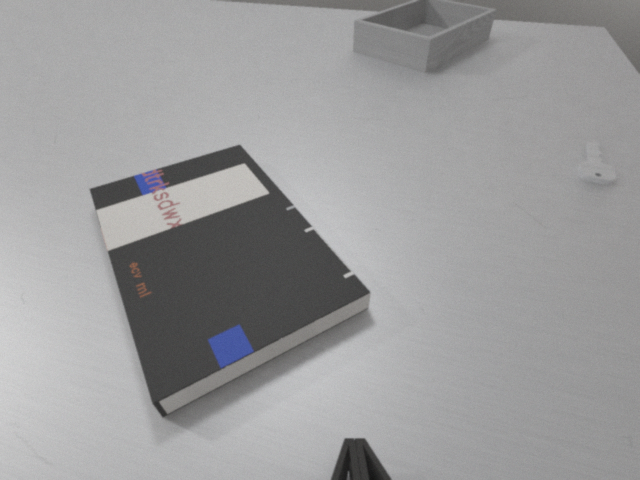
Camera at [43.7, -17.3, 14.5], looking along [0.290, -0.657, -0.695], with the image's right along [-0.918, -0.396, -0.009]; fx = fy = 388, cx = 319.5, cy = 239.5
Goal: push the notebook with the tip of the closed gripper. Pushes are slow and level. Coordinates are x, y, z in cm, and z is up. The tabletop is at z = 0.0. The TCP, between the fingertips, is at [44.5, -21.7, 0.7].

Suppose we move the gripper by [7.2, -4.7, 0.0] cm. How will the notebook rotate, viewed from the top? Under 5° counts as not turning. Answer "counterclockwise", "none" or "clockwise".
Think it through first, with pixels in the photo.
The push goes from [354, 450] to [241, 282].
In the photo, it goes mostly up.
The center of mass is at [212, 241].
The push's line passes through the center of mass.
Pushing up, through the center of mass, slides it with almost no turn.
Answer: none

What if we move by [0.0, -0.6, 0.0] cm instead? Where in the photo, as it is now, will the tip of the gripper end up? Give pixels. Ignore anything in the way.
[360, 432]

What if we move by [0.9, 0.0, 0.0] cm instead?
[330, 439]

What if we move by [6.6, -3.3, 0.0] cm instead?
[236, 309]
